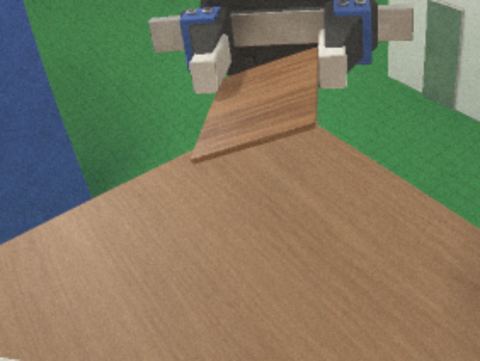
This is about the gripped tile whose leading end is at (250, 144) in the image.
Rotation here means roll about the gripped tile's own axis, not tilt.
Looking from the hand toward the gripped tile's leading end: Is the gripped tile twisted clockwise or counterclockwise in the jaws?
Clockwise
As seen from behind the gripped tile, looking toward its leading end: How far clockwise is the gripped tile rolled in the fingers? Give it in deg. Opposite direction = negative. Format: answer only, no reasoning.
+17
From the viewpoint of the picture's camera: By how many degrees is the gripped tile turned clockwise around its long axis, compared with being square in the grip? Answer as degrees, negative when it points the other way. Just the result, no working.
-17
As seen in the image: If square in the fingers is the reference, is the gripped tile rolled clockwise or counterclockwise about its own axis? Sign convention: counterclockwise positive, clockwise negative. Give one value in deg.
+17
